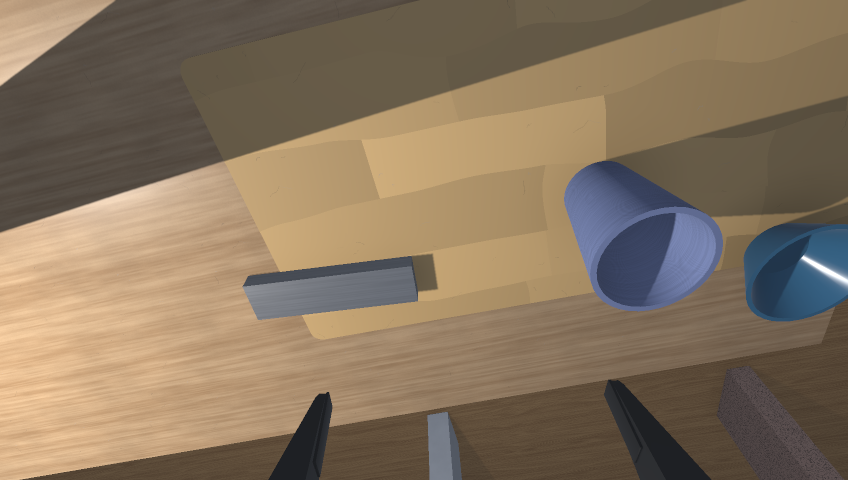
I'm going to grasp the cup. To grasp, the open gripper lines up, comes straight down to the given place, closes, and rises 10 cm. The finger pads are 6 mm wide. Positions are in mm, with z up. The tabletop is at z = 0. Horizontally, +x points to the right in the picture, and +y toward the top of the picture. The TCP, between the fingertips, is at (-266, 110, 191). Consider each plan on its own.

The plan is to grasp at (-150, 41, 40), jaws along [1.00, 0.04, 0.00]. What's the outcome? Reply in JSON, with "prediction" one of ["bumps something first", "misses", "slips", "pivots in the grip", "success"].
{"prediction": "slips"}

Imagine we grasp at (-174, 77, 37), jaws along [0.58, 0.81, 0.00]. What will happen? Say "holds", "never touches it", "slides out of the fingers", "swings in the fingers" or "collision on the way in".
collision on the way in

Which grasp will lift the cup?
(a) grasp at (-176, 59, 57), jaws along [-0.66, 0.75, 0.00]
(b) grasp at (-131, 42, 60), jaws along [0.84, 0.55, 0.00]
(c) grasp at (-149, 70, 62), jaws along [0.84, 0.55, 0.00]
(c)

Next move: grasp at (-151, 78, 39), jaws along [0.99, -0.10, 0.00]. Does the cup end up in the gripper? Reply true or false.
true

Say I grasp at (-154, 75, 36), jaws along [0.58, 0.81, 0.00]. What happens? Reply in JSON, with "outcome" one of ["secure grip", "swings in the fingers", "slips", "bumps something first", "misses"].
{"outcome": "secure grip"}

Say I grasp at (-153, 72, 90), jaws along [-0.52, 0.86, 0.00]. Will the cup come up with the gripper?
No

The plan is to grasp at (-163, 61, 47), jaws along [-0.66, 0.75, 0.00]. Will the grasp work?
Yes

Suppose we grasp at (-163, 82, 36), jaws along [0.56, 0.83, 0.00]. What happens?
It's held firmly, and lifts cleanly.
